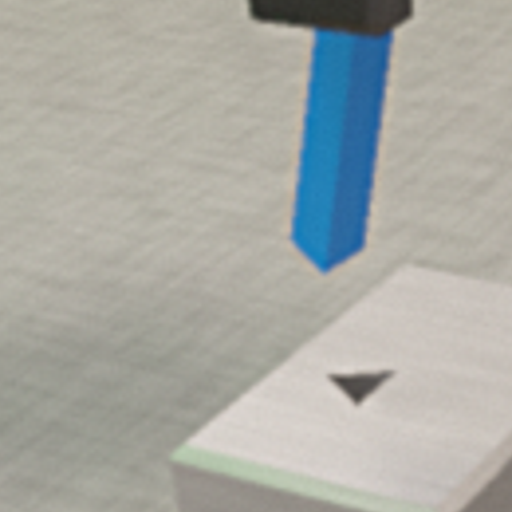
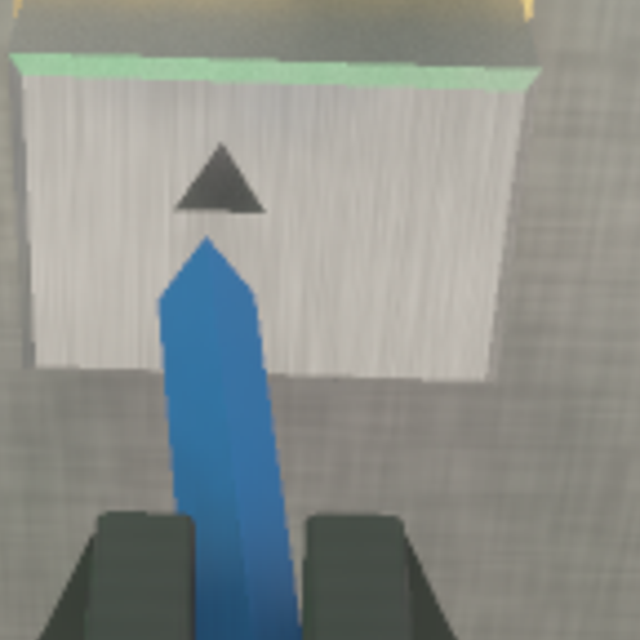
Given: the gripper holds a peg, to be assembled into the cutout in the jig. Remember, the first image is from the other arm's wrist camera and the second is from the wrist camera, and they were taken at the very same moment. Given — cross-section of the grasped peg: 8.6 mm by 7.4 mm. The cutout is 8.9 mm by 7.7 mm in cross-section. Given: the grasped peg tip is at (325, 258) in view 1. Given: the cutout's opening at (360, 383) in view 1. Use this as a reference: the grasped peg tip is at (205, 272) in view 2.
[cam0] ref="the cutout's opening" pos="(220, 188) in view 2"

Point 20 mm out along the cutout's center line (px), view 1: (340, 233)
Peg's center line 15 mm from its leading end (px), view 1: (340, 140)
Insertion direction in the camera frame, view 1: [0.03, 0.89, 0.46]
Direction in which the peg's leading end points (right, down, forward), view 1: [-0.20, 0.88, 0.43]
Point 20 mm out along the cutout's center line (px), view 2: (215, 310)
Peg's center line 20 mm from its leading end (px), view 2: (226, 453)
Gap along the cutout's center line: 16.9 mm
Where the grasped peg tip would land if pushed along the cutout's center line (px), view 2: (210, 172)
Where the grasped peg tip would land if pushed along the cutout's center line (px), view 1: (343, 384)
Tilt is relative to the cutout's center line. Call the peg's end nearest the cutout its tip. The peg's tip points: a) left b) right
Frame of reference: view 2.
a
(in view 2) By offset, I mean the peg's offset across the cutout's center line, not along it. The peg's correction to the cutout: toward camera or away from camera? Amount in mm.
Away from camera, 1.8 mm.
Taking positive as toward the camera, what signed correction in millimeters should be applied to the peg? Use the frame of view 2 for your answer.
-1.8 mm
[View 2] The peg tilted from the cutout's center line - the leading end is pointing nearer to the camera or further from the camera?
Nearer
